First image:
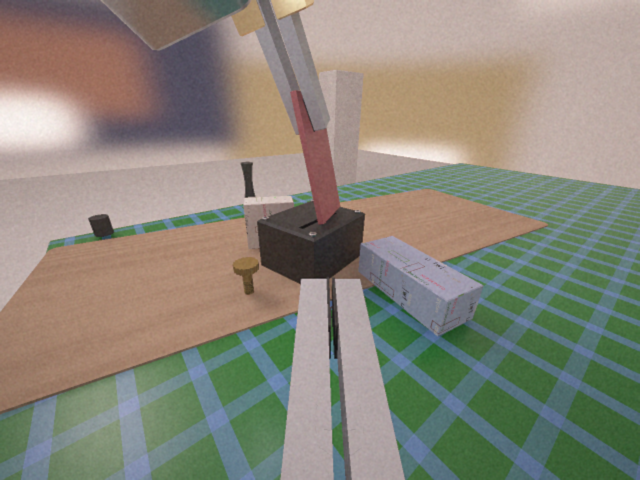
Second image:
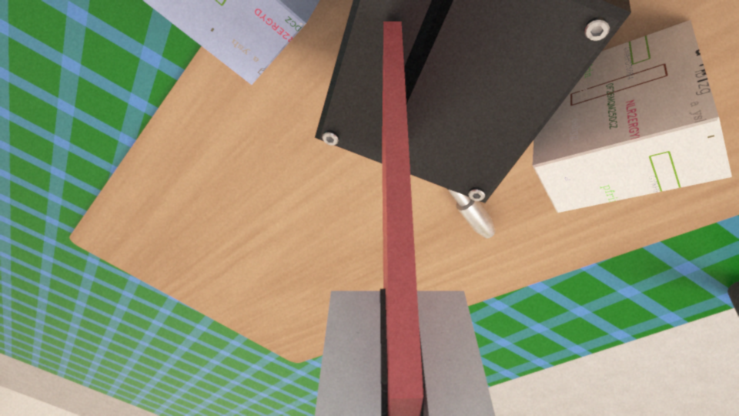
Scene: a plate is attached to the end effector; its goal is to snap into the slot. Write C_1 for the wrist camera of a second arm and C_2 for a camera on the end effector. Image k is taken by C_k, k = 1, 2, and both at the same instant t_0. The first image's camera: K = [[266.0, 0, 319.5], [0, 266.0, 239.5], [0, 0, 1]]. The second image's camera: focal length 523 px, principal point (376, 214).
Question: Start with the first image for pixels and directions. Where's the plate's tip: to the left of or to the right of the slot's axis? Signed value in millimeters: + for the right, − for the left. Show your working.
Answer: Tip at (330, 214), slot at (318, 219)
Gap along the axis ≈ 1.8 mm
Pushed straight in, it lands at (330, 216)
Its miss has a component of 11.4 px to the right
Scale that way ≈ 1.12 px/mm
Offset = 11.4 / 1.12 = 10.2 mm
Answer: 10.2

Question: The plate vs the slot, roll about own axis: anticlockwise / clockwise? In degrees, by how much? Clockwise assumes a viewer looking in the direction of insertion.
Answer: anticlockwise, 17°

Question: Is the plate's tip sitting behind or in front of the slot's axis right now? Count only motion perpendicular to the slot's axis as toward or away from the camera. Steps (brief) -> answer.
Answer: The first image: tip at (330, 214), slot at (318, 219)
The second image: tip at (390, 97), slot at (415, 62)
Let g be the gap along the axis, d the offset away from the first image's camera, and s the offset to the right in the first image
s ≈ 10.1 mm
In the first image it looks 4.9 mm out along the axis: 0.93 g + 0.36 d - 0.01 s = 4.9
In the second image it looks -4.0 mm across the axis (right is positive): 0.51 d - 0.86 s = -4.0
Solving: g = 1.8 mm, d = 9.2 mm
Answer: behind

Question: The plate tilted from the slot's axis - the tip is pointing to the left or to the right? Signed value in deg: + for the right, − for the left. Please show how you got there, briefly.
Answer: Tip at (330, 214)
50 mm back along its center line: (319, 157)
If it were straight, that would be at (332, 157)
The difference has a component of 12.9 px to the left
At about 1.21 px/mm, that's 12.9 / 1.21 = 10.7 mm
Its tail end leans asin(10.7 / 50) = 12° that way, so its tip points to the right
Answer: 12

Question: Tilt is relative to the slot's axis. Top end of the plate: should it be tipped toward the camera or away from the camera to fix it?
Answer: toward

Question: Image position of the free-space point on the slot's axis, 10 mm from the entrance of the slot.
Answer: (319, 209)

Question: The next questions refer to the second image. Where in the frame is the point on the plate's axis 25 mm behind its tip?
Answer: (392, 155)

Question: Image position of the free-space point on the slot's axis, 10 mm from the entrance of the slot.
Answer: (409, 83)

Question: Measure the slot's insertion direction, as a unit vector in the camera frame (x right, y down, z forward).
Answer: [0.22, -0.75, 0.62]

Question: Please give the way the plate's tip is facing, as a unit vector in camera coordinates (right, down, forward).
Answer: [0.00, -0.76, 0.65]

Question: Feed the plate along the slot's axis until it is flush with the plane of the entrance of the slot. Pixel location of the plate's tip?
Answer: (391, 93)

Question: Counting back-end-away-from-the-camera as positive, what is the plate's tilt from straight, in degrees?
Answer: -3 degrees

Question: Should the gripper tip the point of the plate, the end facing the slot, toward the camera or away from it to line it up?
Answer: Toward the camera
